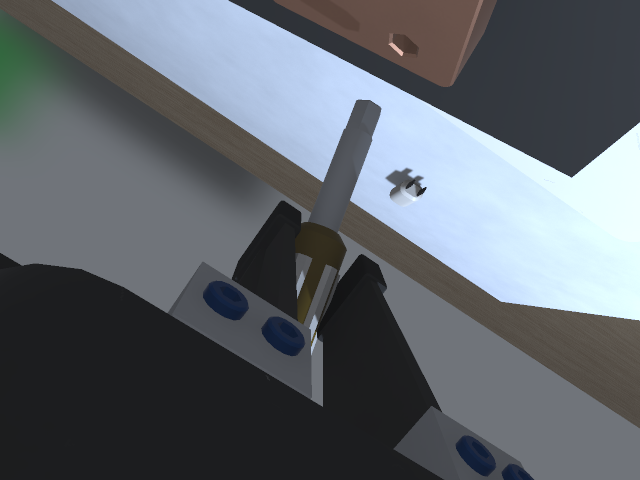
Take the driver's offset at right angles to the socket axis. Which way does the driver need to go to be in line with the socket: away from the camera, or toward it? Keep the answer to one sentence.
It needs to go toward the camera.
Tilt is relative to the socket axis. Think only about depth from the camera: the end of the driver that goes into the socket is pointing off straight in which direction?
Away from the camera
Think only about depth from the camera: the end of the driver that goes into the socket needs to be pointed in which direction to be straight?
Toward the camera
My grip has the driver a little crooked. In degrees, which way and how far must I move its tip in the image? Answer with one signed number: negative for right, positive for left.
-10.3°
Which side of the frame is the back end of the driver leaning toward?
Right
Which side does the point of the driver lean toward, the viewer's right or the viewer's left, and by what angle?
The viewer's left, 10.3°
